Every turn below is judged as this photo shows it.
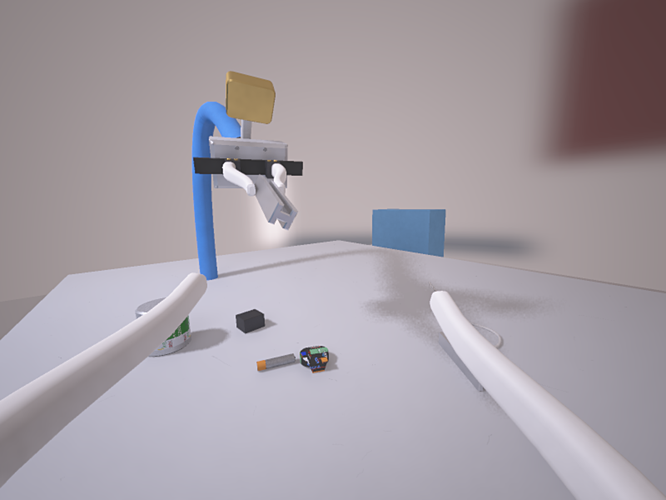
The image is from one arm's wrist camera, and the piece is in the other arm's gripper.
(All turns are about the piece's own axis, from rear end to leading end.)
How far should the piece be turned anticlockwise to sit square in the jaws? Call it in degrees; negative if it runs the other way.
26

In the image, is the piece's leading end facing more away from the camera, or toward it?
Toward
